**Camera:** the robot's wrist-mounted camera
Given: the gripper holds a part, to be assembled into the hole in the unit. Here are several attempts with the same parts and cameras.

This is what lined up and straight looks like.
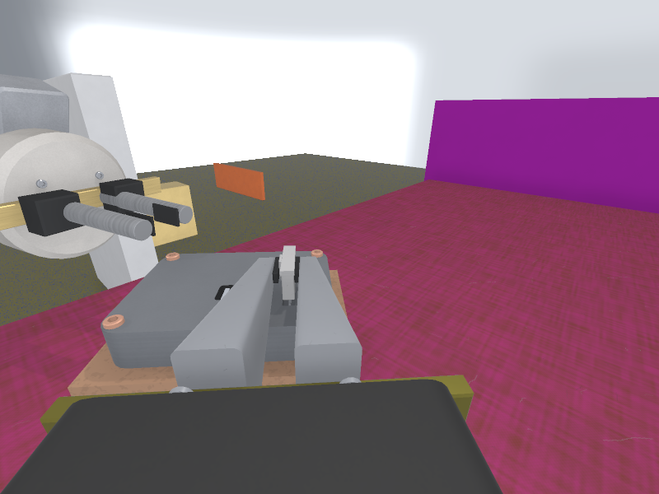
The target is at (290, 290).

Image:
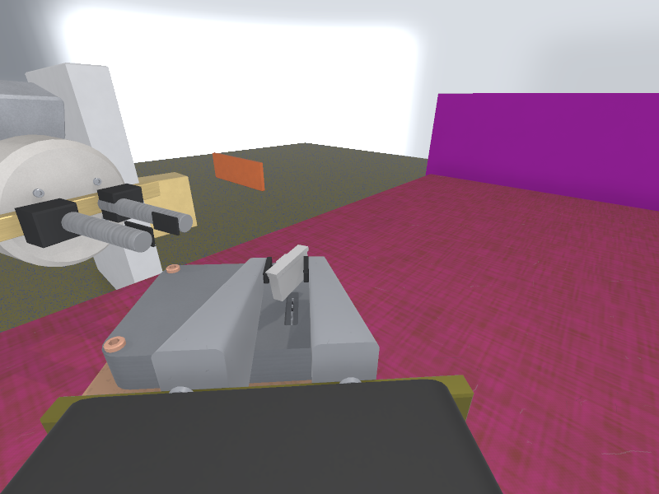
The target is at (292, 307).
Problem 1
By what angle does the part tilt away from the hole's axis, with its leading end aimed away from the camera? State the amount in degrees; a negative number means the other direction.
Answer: +2

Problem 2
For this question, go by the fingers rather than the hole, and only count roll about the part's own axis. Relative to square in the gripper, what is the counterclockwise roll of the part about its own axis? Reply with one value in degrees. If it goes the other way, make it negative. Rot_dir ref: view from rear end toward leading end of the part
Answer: -32

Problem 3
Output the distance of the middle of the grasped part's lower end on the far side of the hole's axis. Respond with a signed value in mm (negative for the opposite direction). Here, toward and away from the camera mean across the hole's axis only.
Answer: +5.0

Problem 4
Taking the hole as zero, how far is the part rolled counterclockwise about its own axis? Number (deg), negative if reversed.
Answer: -32

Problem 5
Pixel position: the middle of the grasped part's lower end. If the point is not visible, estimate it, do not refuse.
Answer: (292, 285)

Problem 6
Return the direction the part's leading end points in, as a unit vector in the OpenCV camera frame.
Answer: [0.09, 0.88, 0.47]

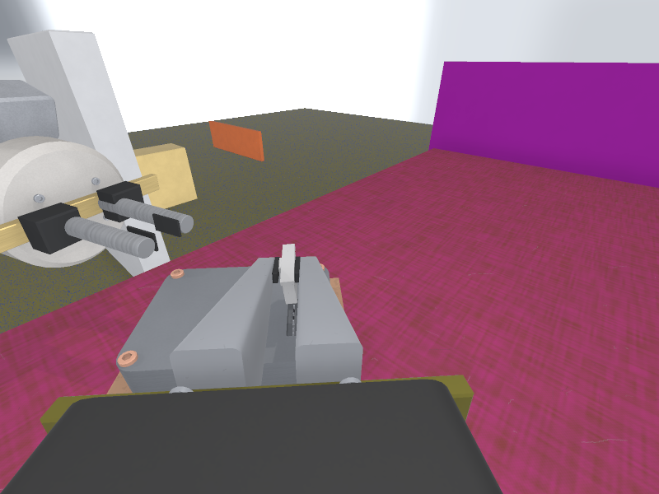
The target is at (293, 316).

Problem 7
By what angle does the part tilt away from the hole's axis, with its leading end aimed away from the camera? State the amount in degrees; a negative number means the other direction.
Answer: +6

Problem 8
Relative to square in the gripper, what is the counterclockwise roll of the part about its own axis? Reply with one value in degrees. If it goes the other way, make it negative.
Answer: 0

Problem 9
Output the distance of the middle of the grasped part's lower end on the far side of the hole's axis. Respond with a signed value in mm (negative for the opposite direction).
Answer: +5.2

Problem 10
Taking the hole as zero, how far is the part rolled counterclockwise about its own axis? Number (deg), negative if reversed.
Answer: 0

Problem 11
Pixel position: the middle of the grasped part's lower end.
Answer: (292, 284)

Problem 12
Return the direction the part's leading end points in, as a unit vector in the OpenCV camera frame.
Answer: [0.05, 0.78, 0.62]

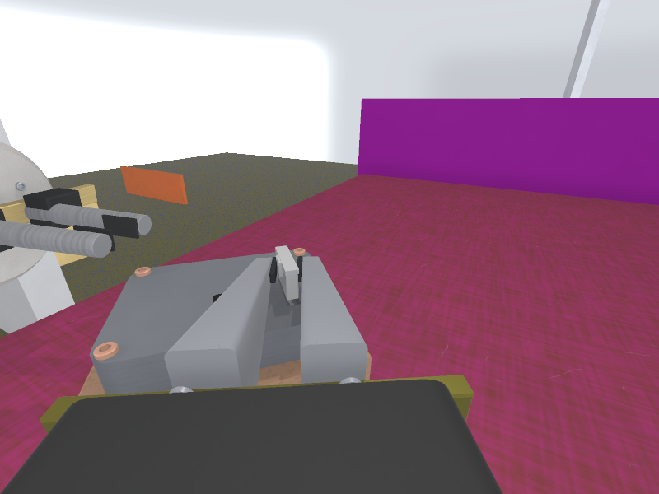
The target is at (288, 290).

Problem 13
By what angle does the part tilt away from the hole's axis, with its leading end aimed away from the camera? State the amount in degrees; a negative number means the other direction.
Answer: 0

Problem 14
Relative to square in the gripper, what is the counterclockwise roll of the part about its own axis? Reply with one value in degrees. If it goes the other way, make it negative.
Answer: +14

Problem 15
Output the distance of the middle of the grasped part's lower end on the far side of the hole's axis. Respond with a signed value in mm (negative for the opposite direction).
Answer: +0.1

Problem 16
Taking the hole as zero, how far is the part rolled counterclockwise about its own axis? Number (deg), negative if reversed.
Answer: 0

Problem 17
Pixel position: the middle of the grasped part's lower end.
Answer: (287, 285)

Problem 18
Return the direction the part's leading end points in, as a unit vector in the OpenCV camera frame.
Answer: [-0.01, 0.91, 0.41]

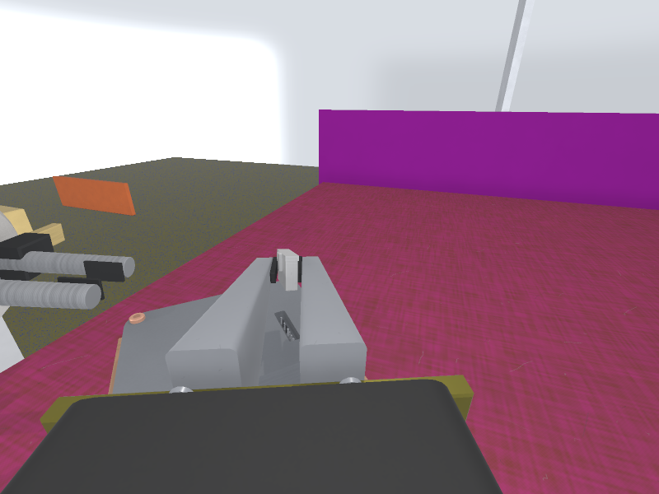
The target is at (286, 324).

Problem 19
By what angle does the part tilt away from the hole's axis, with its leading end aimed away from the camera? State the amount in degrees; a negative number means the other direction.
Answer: -18

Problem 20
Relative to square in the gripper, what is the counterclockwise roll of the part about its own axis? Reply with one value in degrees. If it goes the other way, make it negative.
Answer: +13

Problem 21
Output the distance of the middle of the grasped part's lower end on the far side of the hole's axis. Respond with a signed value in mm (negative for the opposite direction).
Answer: -5.3

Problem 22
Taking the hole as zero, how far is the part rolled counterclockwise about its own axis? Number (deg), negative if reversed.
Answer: -10

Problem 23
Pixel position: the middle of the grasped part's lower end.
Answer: (287, 284)

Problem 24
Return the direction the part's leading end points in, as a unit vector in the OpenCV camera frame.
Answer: [-0.02, 0.99, 0.10]

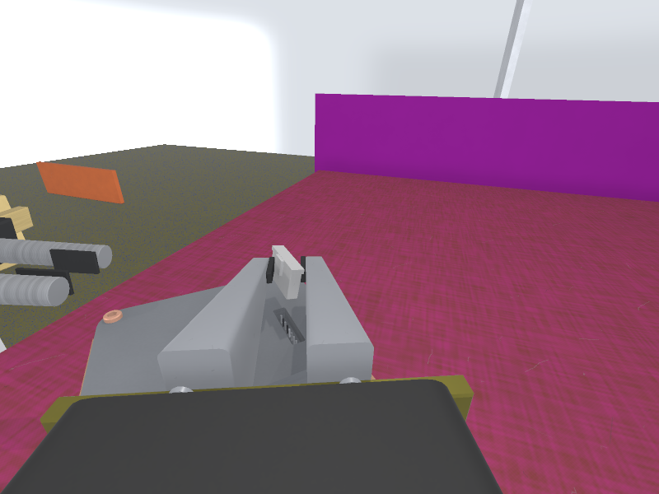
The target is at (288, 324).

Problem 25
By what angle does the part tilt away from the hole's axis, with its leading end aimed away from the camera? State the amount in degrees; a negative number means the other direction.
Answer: -4

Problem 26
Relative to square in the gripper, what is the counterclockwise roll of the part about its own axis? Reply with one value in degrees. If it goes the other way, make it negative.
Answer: +24

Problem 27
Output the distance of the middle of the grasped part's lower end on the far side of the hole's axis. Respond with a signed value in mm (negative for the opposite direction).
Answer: +13.4

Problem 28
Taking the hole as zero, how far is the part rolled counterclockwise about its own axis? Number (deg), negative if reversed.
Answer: 0

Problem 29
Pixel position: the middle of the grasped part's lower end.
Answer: (282, 285)

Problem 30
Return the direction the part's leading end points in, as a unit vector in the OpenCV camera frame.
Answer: [-0.20, 0.92, 0.35]

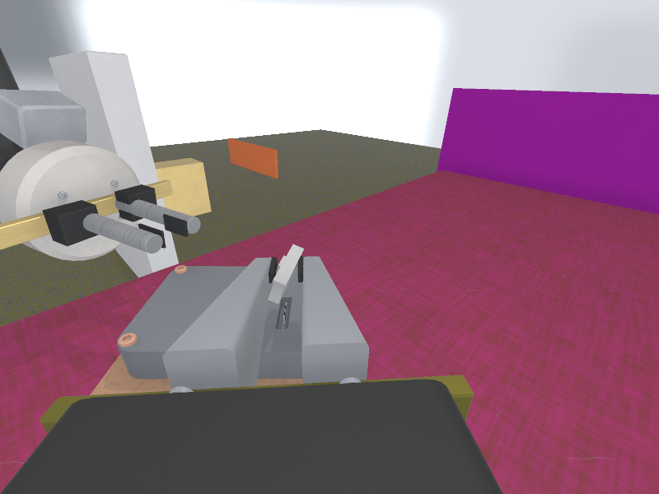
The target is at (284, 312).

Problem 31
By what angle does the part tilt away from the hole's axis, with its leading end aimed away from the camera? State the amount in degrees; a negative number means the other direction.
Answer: +16

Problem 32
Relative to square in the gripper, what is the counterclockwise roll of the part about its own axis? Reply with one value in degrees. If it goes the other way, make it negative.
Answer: -18

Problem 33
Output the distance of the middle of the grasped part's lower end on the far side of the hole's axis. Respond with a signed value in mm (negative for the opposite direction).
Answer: -2.5

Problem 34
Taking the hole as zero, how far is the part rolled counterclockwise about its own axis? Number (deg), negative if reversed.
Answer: -13

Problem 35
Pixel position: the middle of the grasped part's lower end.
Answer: (282, 284)

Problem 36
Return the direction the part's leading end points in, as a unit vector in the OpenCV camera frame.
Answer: [-0.32, 0.71, 0.63]

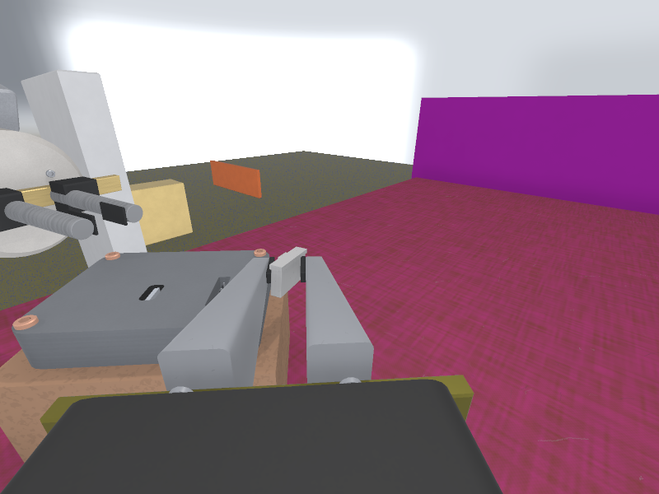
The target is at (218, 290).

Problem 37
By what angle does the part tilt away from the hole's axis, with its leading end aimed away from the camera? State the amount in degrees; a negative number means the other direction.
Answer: -3

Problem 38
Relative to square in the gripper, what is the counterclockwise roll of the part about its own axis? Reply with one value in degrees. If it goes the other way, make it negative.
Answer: -24

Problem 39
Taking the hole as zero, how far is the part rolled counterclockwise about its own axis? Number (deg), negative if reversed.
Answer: -24

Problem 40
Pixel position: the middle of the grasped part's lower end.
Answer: (288, 285)

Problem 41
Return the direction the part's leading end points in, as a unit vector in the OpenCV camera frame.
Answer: [-0.09, 0.94, 0.34]
